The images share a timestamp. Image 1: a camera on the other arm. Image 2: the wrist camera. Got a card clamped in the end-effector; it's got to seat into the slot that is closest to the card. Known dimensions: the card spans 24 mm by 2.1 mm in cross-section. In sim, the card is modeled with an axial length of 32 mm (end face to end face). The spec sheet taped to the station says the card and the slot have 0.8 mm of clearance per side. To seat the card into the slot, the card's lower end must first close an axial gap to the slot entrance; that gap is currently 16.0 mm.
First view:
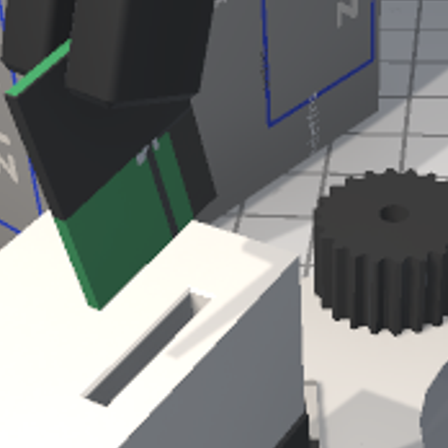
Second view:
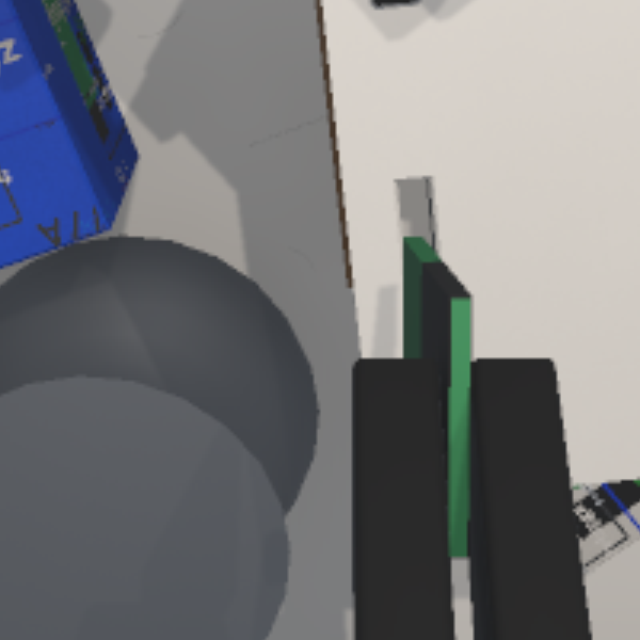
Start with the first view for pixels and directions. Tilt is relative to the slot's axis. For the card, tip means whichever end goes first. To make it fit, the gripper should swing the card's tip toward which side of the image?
Left

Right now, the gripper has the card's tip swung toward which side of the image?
Right

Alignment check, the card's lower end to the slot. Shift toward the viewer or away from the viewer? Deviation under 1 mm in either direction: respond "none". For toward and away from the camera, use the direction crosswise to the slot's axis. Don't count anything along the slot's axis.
none

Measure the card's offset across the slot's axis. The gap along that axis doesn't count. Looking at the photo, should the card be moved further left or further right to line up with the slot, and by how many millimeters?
Further left, 2.3 mm

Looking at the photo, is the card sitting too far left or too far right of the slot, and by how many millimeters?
Too far right, 2.3 mm

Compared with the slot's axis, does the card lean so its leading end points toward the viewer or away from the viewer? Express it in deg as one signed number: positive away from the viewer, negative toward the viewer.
2

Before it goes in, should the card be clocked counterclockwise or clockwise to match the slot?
counterclockwise

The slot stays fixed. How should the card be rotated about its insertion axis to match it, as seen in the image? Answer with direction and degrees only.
counterclockwise 6 degrees
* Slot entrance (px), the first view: (150, 344)
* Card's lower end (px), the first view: (154, 250)
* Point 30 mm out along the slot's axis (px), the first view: (124, 156)
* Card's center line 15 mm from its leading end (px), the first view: (123, 157)
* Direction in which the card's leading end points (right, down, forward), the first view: [0.25, 0.66, 0.71]
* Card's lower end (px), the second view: (412, 348)
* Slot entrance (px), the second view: (423, 288)
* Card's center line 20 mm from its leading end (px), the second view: (439, 396)
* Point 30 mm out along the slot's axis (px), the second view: (440, 389)
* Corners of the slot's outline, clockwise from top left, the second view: (397, 183), (429, 179), (448, 388), (418, 391)
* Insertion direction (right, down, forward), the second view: [-0.01, -0.37, 0.93]
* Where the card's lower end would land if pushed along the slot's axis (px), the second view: (405, 297)
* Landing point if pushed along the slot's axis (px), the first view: (166, 345)

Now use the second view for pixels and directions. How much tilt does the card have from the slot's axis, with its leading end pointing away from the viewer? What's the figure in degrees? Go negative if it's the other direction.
7

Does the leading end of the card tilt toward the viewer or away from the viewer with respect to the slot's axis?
Away
